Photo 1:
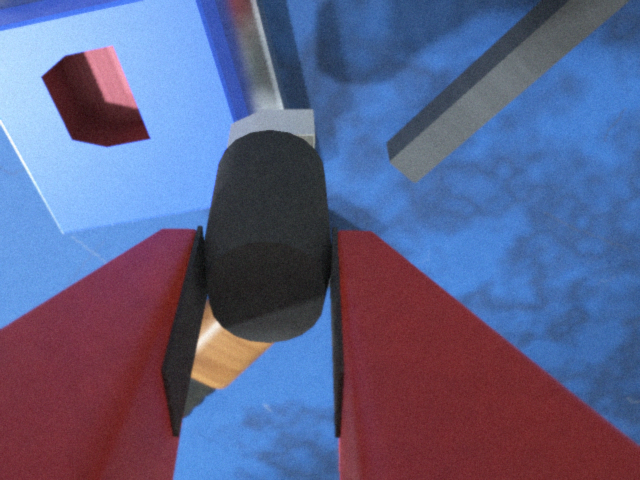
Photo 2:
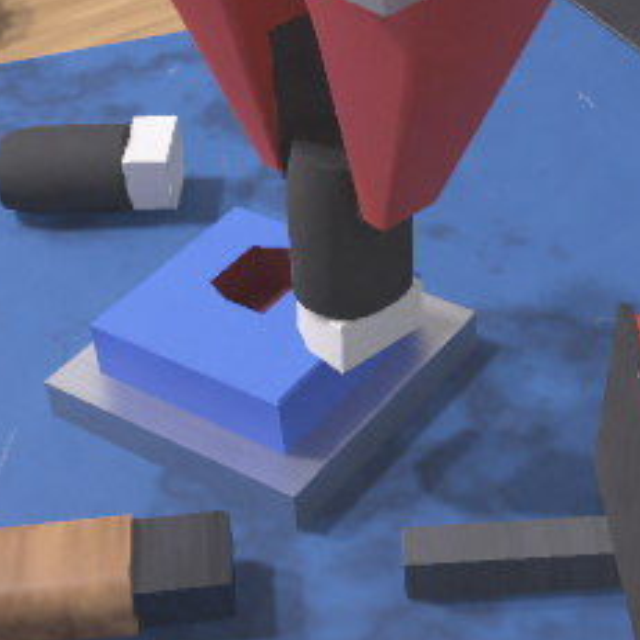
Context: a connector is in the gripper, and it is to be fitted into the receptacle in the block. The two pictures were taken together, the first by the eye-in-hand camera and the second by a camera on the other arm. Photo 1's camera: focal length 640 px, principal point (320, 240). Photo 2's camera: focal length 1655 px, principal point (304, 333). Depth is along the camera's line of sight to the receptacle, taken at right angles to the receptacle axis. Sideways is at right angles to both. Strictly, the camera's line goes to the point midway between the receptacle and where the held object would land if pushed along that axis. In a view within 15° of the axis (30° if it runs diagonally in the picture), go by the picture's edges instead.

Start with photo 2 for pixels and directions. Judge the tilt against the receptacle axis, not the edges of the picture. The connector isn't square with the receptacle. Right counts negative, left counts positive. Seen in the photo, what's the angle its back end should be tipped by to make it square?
2°
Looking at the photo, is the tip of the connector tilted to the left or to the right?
To the left.
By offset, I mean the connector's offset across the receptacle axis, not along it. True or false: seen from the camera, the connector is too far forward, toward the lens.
True
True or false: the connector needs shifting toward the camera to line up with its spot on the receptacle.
False
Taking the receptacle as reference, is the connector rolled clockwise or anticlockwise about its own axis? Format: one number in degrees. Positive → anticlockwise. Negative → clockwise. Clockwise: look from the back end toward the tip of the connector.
-12
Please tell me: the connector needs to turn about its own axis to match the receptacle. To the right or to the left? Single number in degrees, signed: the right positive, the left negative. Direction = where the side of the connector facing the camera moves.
+12
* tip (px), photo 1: (272, 155)
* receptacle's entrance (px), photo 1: (94, 102)
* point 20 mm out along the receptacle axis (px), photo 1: (55, 166)
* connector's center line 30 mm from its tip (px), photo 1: (267, 275)
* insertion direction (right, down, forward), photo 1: [-0.01, -0.61, 0.79]
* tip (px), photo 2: (354, 331)
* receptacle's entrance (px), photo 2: (261, 275)
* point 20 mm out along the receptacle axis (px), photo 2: (248, 174)
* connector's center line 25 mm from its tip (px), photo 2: (349, 192)
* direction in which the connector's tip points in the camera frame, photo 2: [0.05, 0.78, 0.63]
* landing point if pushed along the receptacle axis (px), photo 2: (357, 368)
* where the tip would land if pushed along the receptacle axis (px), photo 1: (274, 133)
